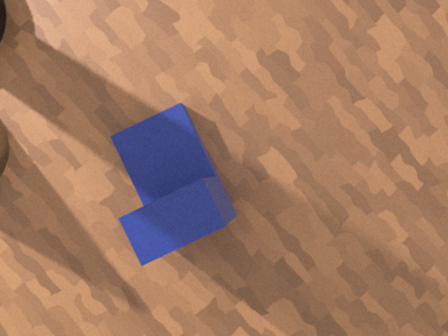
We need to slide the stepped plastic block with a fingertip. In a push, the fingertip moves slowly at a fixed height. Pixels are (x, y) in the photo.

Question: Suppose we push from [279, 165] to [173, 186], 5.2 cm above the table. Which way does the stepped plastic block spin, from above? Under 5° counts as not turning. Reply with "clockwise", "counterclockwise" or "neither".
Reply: counterclockwise
